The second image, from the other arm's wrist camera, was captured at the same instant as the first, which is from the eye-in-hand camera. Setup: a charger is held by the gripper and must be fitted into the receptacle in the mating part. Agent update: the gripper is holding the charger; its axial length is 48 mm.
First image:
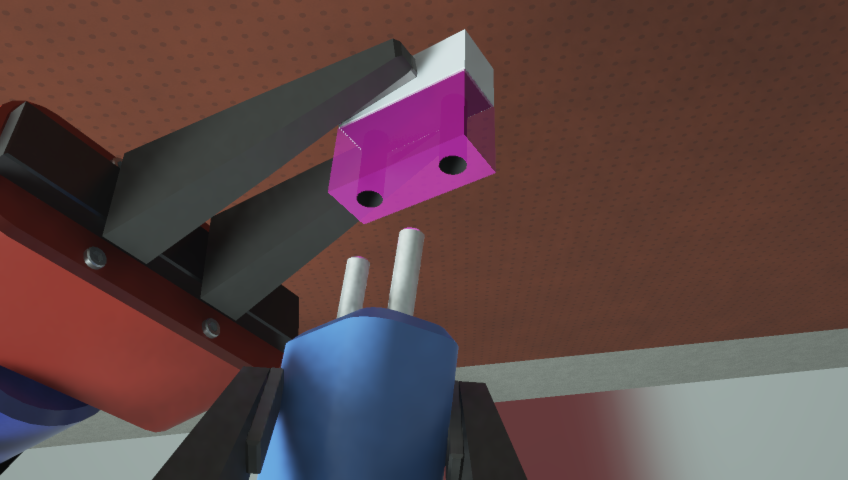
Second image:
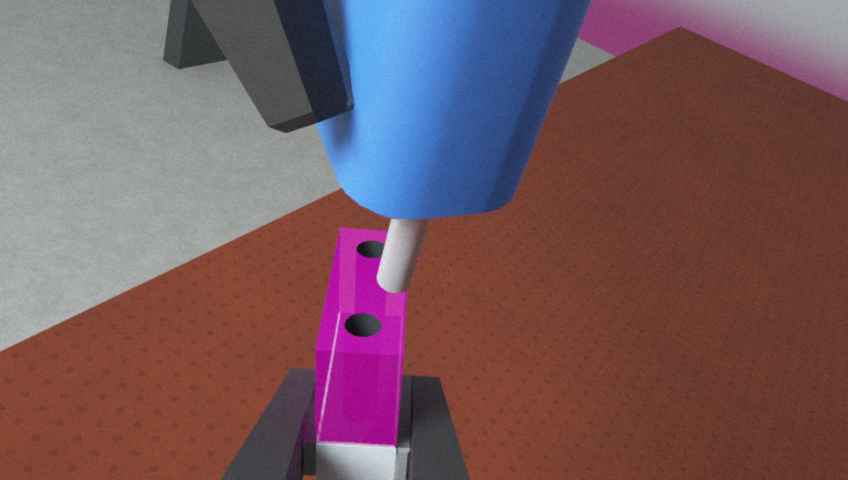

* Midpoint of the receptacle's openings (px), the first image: (409, 182)
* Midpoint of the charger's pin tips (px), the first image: (384, 246)
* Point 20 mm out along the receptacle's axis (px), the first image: (403, 269)
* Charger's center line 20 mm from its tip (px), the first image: (366, 352)
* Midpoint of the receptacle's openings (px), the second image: (368, 284)
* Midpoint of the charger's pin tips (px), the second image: (371, 229)
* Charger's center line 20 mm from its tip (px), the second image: (399, 106)
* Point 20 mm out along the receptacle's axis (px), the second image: (373, 164)
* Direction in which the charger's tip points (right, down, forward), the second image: [-0.21, 0.70, 0.69]
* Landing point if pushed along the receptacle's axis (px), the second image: (368, 305)
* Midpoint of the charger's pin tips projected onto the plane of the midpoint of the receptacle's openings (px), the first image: (389, 192)
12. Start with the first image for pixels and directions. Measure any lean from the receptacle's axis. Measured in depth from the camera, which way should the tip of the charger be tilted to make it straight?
Away from the camera
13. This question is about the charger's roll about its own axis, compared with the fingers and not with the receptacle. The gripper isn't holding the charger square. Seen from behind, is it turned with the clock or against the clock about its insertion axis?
It's turned with the clock.
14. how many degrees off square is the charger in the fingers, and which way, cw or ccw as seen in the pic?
30.4° cw
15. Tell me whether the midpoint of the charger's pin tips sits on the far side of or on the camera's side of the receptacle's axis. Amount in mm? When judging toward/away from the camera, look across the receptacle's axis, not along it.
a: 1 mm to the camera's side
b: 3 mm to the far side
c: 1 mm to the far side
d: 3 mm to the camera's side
b
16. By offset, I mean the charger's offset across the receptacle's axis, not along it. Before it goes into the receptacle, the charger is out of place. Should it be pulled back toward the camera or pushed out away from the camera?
Pulled back
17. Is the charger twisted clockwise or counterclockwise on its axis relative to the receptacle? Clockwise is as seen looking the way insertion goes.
Counterclockwise
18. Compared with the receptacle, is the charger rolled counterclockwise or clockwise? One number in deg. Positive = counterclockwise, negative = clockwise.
22.0
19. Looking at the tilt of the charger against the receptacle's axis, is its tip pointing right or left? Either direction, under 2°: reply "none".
Right
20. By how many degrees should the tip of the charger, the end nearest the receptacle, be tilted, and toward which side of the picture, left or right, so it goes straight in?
4.1° to the left
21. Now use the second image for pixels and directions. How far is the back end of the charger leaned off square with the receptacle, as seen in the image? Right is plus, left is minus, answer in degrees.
7.4°
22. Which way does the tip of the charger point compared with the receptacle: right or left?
Left
